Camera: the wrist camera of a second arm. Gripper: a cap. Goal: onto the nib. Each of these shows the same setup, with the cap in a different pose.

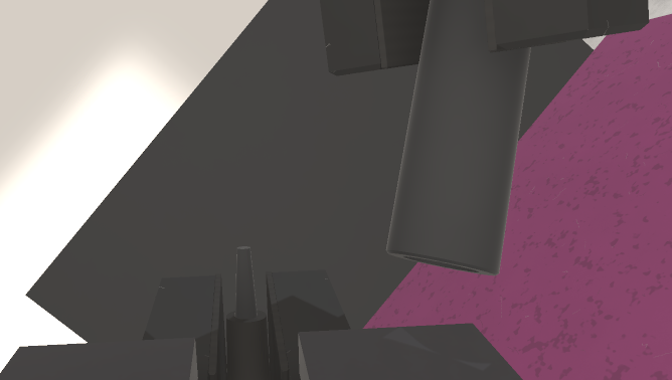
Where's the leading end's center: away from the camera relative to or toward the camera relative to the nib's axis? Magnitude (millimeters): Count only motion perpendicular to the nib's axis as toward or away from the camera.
21.1 mm toward
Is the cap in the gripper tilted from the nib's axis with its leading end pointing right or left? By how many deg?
13° left
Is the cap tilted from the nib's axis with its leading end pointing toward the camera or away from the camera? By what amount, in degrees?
14° toward
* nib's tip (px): (243, 247)

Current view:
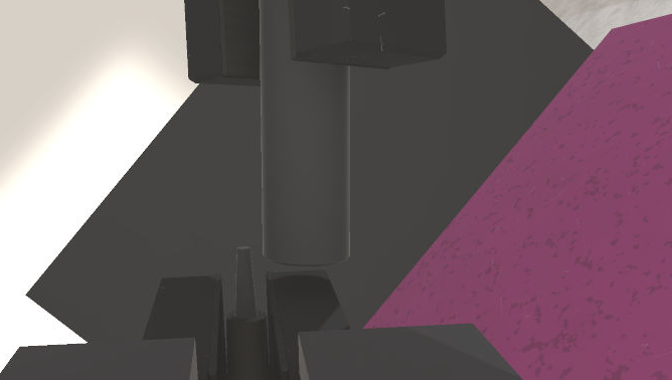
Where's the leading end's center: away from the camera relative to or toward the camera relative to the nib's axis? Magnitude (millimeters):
9.2 mm toward
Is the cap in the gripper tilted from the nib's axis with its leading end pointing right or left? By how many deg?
1° left
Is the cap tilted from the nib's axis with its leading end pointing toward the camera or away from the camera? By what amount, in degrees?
2° away
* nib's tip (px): (243, 247)
